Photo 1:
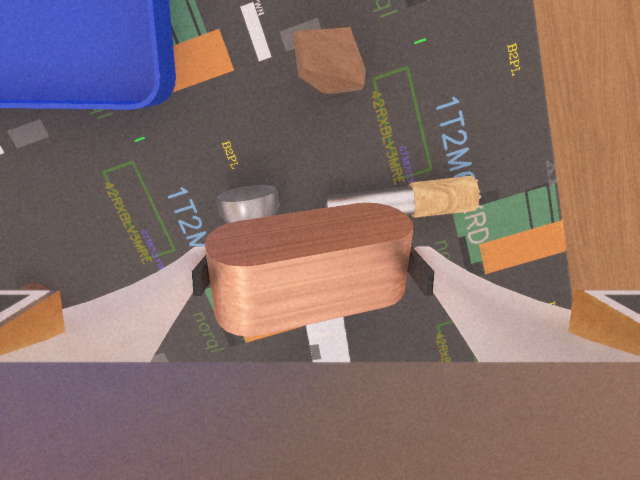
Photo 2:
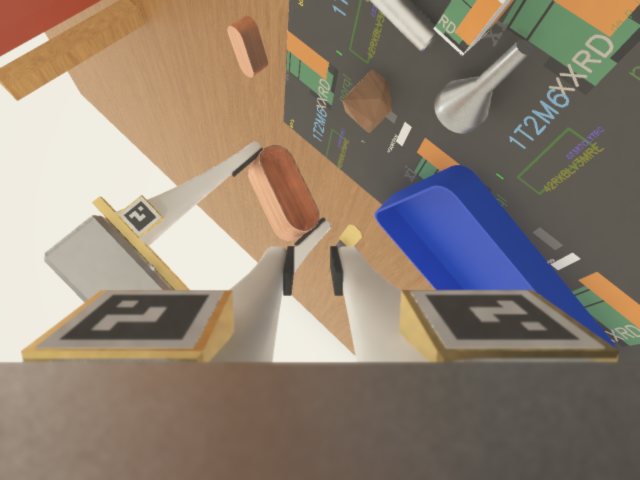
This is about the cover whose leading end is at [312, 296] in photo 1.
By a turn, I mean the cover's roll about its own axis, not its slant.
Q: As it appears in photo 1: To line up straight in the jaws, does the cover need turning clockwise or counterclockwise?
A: clockwise
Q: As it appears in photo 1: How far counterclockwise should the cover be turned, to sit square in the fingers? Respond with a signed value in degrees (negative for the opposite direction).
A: -18
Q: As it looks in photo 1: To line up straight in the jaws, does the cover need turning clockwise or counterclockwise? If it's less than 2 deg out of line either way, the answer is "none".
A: clockwise
